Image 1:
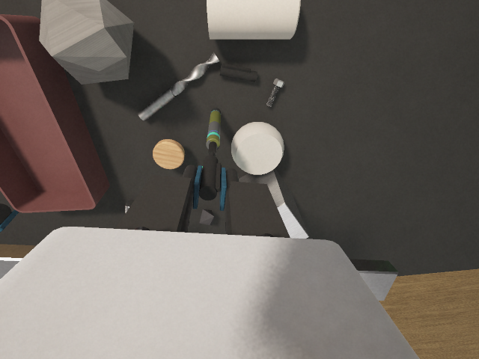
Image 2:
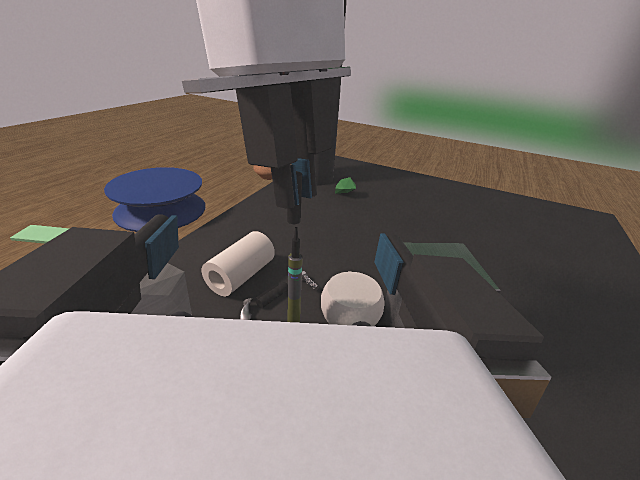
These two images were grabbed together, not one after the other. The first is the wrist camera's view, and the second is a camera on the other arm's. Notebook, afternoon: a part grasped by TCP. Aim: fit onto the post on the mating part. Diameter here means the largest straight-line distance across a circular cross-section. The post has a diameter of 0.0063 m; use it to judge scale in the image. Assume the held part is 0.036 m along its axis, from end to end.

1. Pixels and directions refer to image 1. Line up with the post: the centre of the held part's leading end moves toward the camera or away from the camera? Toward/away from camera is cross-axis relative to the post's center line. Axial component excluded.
Away
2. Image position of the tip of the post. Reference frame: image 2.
(296, 227)
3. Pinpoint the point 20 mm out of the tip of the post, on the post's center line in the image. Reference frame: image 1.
(210, 176)
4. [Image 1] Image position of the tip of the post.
(211, 160)
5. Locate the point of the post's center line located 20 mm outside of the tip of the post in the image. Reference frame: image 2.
(296, 202)
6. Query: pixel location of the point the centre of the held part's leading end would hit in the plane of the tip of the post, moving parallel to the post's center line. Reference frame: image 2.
(293, 226)
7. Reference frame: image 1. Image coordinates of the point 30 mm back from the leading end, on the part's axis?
(208, 187)
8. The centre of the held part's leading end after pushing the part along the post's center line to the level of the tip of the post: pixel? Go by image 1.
(211, 158)
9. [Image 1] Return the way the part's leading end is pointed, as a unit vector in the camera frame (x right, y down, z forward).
[-0.05, -0.54, 0.84]
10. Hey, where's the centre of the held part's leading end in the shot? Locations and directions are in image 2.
(293, 221)
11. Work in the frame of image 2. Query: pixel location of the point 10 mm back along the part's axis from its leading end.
(294, 208)
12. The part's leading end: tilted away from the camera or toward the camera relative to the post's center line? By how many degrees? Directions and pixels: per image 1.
0.0°
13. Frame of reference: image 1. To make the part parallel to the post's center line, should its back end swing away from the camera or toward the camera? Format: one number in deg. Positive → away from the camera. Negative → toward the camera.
0.0
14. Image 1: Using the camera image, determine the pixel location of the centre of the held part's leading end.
(210, 161)
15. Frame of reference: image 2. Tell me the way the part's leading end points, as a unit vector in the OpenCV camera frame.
[-0.06, 0.84, 0.54]
